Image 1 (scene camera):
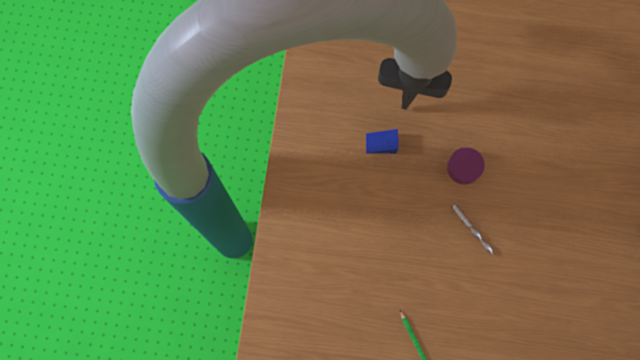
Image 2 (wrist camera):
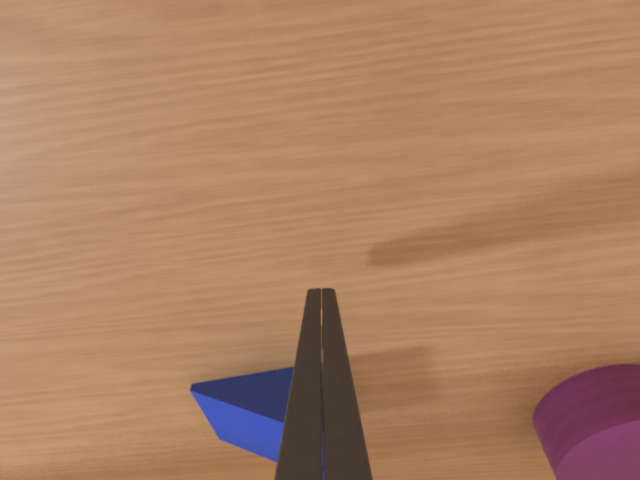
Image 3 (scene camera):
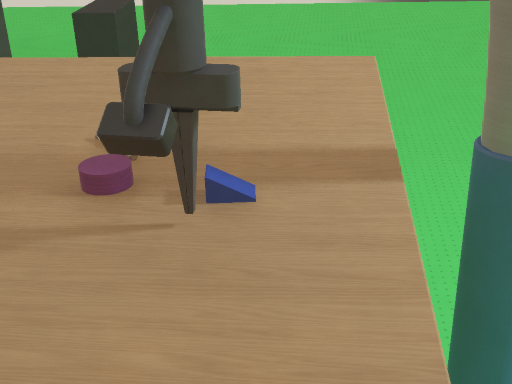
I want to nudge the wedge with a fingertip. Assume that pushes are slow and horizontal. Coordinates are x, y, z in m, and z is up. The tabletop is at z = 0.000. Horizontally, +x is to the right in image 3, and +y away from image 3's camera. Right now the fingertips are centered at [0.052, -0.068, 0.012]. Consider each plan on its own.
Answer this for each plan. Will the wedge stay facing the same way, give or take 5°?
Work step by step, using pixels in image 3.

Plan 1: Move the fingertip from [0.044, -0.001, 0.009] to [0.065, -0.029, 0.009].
Center of mass: [224, 187]
Path: [188, 184] to [207, 195]
Looking along the push, its line passes 0.023 m right of the center of mass.
Pushing on the right turns it counterclockwise.
Answer: No.

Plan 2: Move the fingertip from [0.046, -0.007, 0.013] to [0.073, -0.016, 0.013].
Center of mass: [224, 187]
Path: [190, 183] to [216, 186]
Looking along the push, its line passes 0.008 m right of the center of mass.
Pushing on the right turns it counterclockwise.
Answer: No.

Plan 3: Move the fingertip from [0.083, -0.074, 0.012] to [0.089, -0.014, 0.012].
Center of mass: [224, 187]
Path: [224, 214] to [233, 186]
Looking along the push, its line passes 0.010 m right of the center of mass.
Pushing on the right turns it counterclockwise.
Answer: No.
